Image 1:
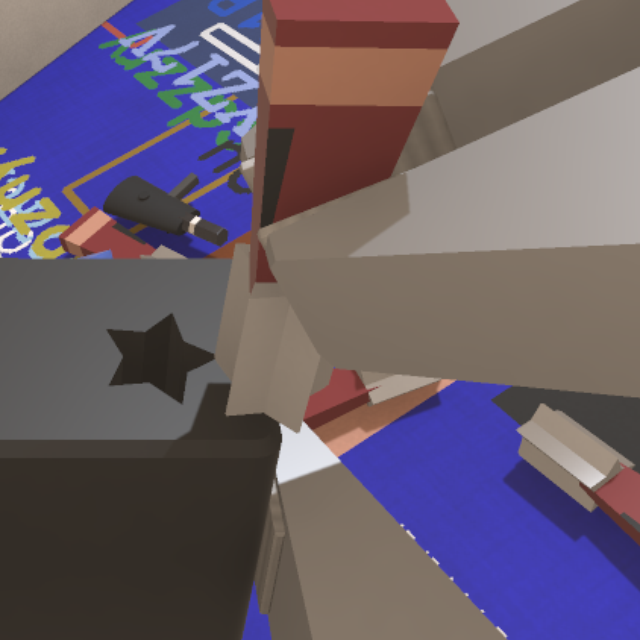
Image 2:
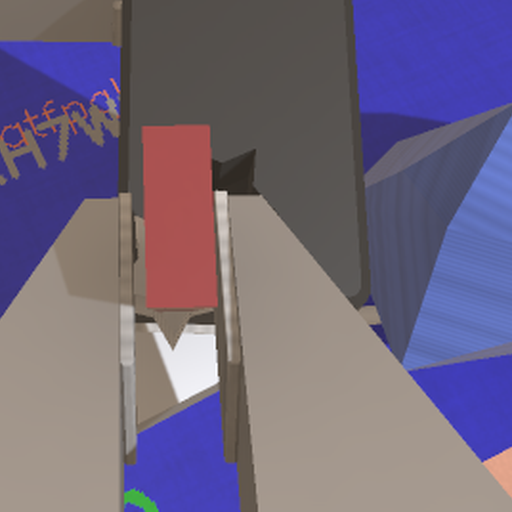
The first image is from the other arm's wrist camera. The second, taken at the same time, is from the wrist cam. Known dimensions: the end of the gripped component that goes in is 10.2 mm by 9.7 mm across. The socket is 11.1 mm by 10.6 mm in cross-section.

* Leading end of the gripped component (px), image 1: [267, 387]
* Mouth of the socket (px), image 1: [157, 356]
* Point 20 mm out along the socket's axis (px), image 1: [171, 192]
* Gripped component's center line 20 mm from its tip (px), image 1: [308, 218]
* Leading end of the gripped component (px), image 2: [171, 290]
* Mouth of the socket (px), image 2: [222, 195]
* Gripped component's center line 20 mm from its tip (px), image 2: [174, 257]
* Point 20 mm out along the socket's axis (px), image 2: [233, 140]
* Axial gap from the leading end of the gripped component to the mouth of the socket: 2 mm
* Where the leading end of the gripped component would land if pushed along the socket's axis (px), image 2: [170, 293]
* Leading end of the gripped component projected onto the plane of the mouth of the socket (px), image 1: [265, 400]

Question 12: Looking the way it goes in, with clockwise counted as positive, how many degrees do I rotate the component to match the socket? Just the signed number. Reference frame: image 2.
+2

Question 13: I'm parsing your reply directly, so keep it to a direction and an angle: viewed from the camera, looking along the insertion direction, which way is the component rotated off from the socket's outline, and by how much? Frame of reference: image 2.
counterclockwise 2°

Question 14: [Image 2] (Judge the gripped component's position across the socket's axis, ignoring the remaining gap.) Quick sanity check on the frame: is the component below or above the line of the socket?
Below

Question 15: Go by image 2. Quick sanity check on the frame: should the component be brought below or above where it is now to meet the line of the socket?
Above

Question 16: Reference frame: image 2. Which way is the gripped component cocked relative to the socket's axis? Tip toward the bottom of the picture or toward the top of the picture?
Up

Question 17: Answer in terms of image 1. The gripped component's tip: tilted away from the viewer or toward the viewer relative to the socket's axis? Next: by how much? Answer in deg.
1° toward
